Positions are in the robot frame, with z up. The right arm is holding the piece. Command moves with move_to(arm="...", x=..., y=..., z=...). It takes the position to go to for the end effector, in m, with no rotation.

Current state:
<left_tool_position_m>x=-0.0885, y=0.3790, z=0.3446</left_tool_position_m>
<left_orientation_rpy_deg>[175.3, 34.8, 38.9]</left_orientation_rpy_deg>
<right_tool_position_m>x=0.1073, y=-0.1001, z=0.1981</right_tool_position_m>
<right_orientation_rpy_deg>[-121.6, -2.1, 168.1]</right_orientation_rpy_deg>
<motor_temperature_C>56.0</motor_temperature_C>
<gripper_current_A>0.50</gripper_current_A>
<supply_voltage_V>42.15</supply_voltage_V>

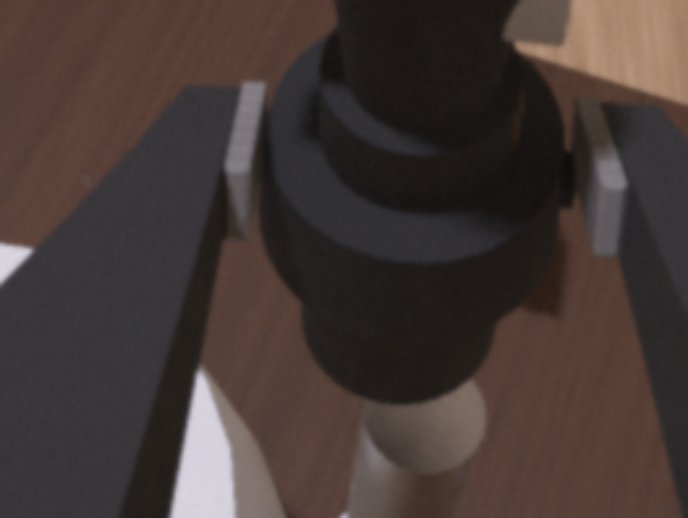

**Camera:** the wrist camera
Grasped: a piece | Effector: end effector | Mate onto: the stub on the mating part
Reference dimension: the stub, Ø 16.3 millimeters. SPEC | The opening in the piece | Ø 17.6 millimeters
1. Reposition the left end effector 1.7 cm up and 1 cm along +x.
move_to(arm="left", x=-0.0785, y=0.3790, z=0.3616)
